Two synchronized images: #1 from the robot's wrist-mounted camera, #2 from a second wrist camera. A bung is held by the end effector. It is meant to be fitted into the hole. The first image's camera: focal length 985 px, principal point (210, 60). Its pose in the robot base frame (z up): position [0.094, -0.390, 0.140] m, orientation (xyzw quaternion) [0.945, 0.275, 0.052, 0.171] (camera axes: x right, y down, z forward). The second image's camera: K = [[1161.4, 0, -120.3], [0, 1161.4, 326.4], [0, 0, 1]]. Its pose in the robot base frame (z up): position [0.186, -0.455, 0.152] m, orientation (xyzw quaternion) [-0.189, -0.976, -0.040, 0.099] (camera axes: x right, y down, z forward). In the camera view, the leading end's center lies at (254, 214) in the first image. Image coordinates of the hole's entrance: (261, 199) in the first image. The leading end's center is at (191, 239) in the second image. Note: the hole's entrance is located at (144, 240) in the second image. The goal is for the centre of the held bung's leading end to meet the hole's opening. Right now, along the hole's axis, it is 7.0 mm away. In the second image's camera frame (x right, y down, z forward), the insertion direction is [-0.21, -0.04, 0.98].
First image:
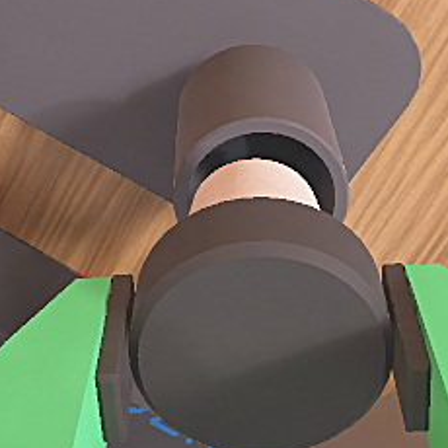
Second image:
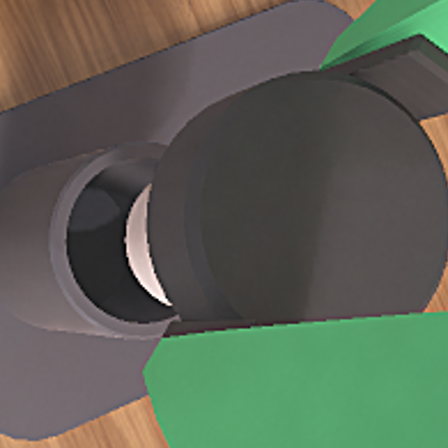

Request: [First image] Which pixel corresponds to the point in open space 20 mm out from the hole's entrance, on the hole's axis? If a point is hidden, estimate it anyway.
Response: (271, 289)
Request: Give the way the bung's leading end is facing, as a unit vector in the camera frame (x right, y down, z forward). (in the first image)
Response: [0.02, -0.39, 0.92]
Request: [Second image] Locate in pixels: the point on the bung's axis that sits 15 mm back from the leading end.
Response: (262, 227)
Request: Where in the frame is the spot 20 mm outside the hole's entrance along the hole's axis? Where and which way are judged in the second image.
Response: (233, 234)
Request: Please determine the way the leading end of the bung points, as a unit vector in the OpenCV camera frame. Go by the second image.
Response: [-0.19, 0.00, 0.98]
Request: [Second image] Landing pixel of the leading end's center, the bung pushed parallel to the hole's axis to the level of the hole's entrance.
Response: (162, 241)
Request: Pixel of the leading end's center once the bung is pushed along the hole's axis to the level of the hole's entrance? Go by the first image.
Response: (251, 186)
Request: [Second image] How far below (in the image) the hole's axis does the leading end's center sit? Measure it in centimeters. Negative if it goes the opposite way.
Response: 0.02
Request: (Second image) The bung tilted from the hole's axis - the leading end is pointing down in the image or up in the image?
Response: Down
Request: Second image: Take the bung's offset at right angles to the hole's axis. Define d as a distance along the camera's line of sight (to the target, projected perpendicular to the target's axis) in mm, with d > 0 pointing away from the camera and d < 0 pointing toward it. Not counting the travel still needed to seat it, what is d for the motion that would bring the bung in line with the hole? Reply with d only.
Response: -2.2
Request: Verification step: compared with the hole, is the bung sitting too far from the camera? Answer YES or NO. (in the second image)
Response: YES
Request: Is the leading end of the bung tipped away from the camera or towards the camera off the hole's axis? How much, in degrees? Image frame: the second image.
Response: 1° away
